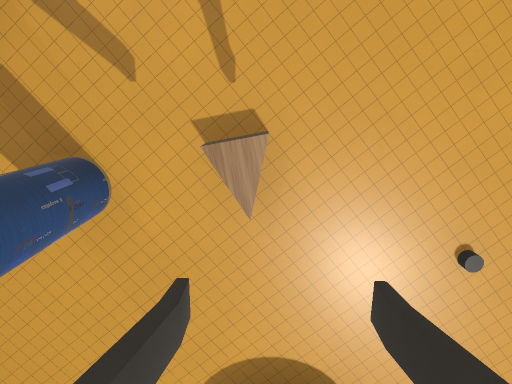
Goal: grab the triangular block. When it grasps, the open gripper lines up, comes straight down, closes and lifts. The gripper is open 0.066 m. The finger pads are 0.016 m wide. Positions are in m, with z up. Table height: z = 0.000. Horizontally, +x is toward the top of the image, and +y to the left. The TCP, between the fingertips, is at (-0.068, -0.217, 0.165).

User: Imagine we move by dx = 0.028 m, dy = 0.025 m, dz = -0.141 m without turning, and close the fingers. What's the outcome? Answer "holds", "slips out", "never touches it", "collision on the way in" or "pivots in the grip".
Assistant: holds

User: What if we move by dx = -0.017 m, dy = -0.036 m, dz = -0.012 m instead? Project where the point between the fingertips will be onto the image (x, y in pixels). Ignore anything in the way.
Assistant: (366, 320)

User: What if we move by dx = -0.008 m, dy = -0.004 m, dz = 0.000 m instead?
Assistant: (292, 319)
